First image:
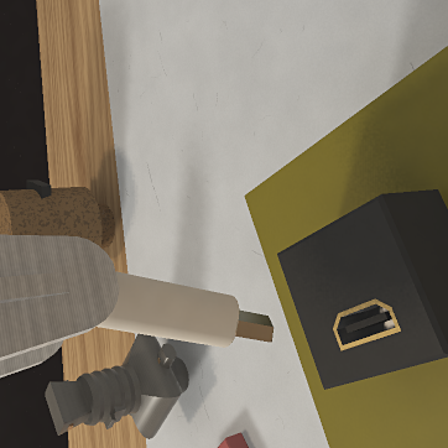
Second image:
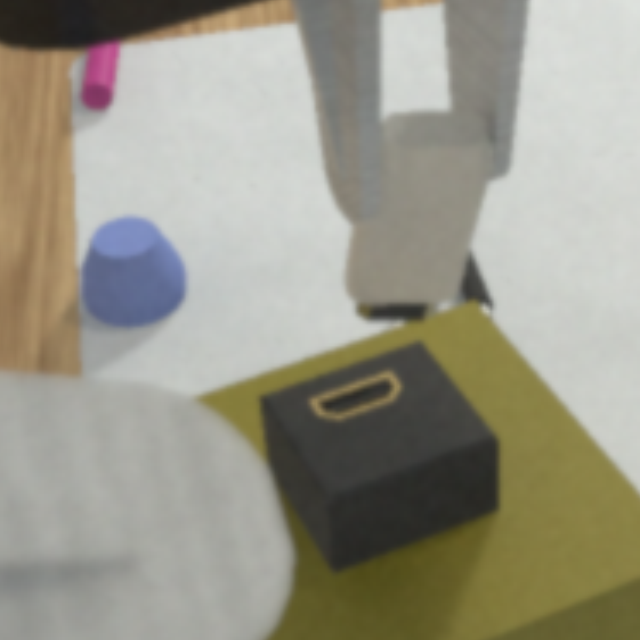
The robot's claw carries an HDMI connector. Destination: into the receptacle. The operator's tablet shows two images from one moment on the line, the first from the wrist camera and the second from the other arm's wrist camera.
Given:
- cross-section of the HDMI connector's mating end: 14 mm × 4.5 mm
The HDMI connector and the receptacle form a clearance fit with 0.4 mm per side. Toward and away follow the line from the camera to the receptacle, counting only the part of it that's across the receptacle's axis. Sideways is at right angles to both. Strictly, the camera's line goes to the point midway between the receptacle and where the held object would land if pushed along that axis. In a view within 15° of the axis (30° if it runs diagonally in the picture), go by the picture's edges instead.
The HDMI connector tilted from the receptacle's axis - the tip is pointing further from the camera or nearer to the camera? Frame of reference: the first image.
Nearer
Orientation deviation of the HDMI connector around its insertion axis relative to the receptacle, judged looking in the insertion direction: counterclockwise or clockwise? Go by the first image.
clockwise
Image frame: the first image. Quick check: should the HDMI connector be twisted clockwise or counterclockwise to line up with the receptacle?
counterclockwise
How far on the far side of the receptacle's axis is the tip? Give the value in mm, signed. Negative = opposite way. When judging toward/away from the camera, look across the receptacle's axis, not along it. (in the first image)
6.3
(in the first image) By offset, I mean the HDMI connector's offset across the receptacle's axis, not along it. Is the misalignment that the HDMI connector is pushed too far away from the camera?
Yes
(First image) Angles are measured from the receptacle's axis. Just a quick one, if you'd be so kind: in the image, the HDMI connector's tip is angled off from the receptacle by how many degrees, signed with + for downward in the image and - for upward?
+19°
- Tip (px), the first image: (253, 325)
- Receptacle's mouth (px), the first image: (362, 323)
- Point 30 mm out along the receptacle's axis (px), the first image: (247, 354)
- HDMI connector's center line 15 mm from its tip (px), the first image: (183, 312)
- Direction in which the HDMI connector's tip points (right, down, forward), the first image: [0.87, 0.27, 0.40]
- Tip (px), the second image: (394, 311)
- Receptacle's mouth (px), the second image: (358, 397)
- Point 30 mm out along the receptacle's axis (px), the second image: (349, 271)
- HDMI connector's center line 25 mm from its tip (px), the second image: (412, 228)
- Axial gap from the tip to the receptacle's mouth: 22.2 mm
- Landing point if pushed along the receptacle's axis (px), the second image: (398, 403)
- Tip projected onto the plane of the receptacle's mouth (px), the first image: (333, 306)
